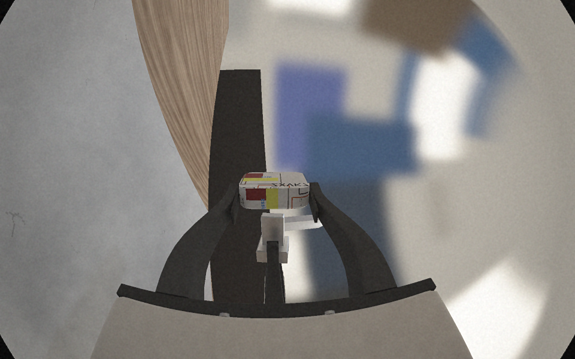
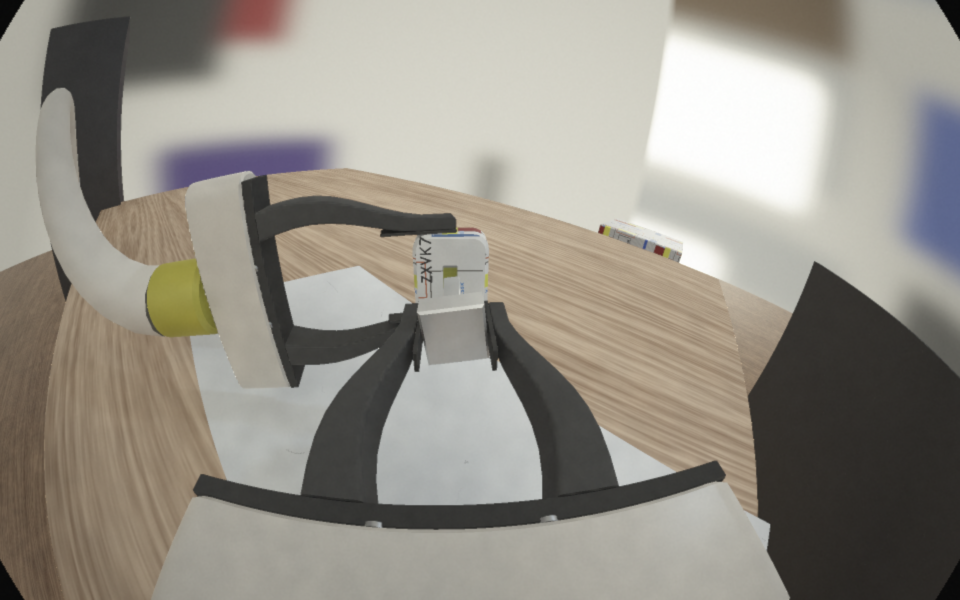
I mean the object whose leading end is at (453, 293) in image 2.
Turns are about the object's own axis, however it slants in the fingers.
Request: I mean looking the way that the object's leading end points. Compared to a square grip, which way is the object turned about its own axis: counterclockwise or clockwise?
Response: counterclockwise
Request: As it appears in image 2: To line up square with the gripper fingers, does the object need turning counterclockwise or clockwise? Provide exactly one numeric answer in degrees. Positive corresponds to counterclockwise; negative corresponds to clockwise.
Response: -7
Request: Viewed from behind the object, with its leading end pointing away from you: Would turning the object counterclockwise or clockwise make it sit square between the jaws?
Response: clockwise
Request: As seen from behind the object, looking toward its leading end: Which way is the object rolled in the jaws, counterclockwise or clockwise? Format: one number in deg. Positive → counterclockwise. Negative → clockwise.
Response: 7
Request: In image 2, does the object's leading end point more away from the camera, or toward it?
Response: away
